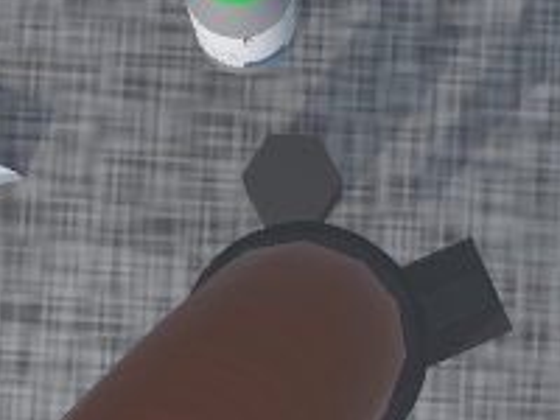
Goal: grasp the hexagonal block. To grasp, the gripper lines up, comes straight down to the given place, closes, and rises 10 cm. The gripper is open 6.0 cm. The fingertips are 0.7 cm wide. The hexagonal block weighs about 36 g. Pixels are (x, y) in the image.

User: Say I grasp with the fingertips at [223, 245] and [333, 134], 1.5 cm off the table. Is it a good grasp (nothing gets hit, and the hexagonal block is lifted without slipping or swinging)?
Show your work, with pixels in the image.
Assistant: Way in: clear.
The fingers overlap it by 2.9 cm from their tips.
Width at the pads: 3.4 cm
Once gripped, the pads press on it about 10° from head-on.
Weight: about 36 g
Center of mass: [292, 186], 0.4 cm horizontally from the middle of where it's gripped
The pads can hold that.
Answer: Yes
